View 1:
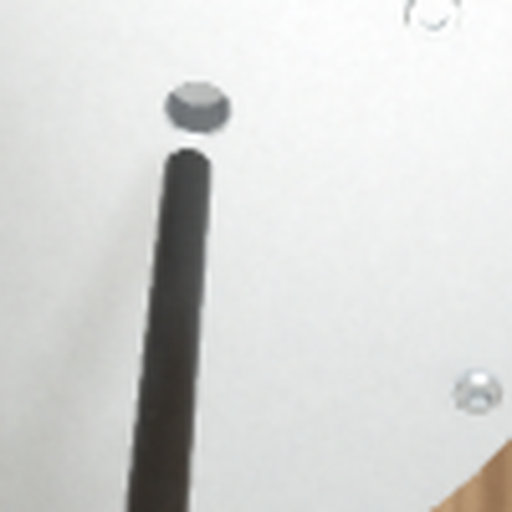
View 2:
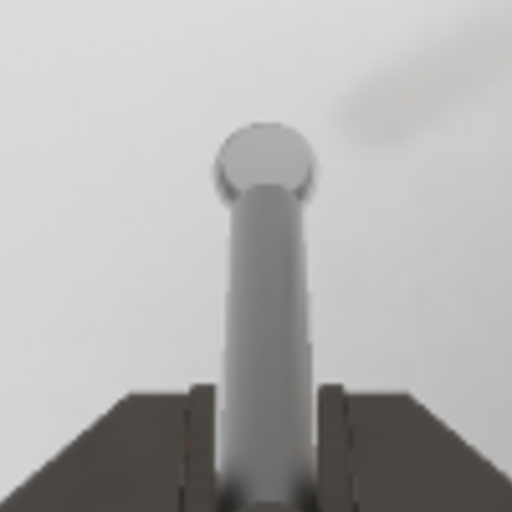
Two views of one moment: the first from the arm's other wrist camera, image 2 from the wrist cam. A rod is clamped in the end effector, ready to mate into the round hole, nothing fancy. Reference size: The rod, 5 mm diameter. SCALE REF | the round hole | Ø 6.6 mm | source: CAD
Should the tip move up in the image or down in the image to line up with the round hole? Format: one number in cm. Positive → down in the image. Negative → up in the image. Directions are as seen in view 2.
-0.1
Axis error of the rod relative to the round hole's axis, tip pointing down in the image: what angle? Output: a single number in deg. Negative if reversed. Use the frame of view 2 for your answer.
0
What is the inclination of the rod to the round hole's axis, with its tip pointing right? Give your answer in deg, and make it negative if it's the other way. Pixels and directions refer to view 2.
0
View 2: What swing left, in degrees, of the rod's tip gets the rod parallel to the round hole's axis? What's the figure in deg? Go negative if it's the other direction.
0
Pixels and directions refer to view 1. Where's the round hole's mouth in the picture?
[197, 110]
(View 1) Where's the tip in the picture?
[188, 168]
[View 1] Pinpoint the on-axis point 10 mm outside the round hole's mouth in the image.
[192, 166]
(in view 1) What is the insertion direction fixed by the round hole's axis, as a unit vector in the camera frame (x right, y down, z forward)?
[0.00, -0.46, 0.89]
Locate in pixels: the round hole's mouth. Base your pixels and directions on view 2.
[266, 173]
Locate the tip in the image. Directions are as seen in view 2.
[267, 219]
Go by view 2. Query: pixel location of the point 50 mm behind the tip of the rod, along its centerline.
[267, 453]
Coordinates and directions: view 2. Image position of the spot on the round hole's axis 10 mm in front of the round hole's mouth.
[266, 207]
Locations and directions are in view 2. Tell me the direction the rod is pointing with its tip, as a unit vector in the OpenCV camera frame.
[0.00, -0.27, 0.96]
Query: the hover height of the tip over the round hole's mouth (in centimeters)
1.1 cm
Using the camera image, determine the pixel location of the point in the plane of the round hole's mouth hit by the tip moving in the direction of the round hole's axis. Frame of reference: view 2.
[266, 181]
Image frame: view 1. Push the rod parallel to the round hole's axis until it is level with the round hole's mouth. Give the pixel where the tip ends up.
[193, 107]
